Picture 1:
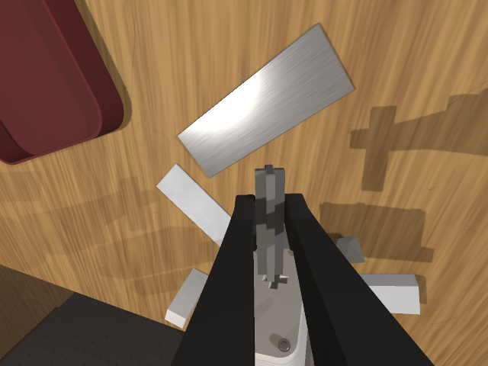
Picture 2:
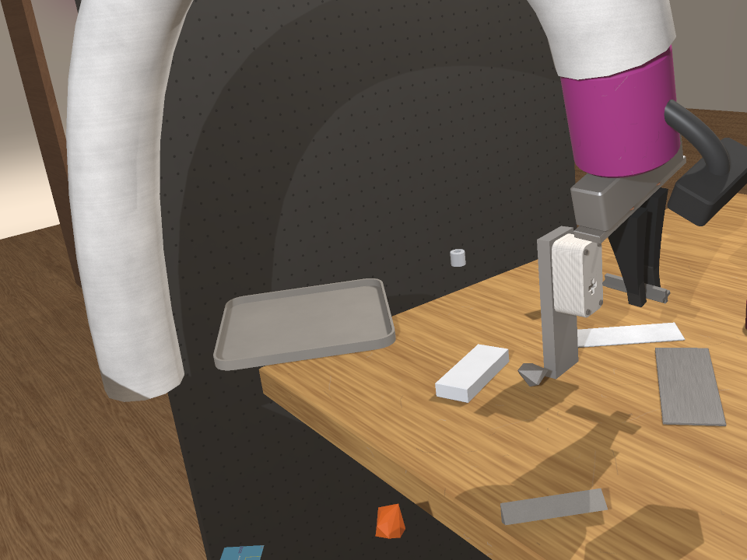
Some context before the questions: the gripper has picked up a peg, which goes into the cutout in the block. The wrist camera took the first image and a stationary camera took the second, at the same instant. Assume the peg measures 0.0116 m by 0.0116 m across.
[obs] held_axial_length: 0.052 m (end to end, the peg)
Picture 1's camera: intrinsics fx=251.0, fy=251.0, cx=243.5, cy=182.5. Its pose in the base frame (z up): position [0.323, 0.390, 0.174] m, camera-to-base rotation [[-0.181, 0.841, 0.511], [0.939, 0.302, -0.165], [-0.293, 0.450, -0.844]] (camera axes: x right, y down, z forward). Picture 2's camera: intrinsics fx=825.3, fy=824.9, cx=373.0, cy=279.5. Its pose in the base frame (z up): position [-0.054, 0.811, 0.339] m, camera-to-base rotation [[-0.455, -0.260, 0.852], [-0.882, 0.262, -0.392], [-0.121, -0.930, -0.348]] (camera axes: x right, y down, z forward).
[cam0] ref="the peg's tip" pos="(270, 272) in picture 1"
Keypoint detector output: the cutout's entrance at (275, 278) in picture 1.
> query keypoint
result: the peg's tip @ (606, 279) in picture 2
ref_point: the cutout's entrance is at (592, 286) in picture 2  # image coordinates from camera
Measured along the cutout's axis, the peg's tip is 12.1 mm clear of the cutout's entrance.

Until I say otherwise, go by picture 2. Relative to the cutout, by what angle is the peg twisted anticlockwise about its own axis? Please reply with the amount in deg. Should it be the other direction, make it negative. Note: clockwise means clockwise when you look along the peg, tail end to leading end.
16

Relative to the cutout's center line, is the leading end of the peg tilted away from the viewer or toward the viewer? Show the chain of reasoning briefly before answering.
Leading end at (606, 279)
50 mm back along its center line: (664, 296)
If it were straight, that would be at (667, 290)
The difference has a component of 1.8 px toward the viewer
At about 0.53 px/mm, that's 1.8 / 0.53 = 3.4 mm
Its tail end leans asin(3.4 / 50) = 4° that way, so its leading end points away from the viewer
Final answer: Away

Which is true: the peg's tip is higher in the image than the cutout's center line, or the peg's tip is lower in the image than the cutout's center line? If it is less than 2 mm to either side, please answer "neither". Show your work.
Leading end at (606, 279), cutout at (592, 286)
Gap along the axis ≈ 12.1 mm
Pushed straight in, it lands at (592, 277)
Its miss has a component of 8.8 px toward the top of the picture
Scale that way ≈ 1.25 px/mm
Offset = 8.8 / 1.25 = 7.0 mm
Final answer: Higher

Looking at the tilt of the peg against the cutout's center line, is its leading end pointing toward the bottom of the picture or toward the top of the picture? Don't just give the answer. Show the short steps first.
Leading end at (606, 279)
50 mm back along its center line: (664, 296)
If it were straight, that would be at (667, 290)
The difference has a component of 6.4 px toward the bottom of the picture
At about 1.34 px/mm, that's 6.4 / 1.34 = 4.8 mm
Its tail end leans asin(4.8 / 50) = 6° that way, so its leading end points toward the top of the picture
Final answer: Up

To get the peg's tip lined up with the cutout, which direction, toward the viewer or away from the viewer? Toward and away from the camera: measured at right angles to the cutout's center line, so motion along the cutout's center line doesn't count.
Away
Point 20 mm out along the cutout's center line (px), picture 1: (270, 248)
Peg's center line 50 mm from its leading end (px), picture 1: (269, 173)
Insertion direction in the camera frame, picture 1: [0.16, 0.89, 0.42]
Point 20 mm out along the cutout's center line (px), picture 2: (615, 290)
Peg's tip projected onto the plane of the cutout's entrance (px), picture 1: (272, 291)

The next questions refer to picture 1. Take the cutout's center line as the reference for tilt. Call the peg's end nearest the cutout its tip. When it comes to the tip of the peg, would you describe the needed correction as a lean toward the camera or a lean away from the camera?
Away
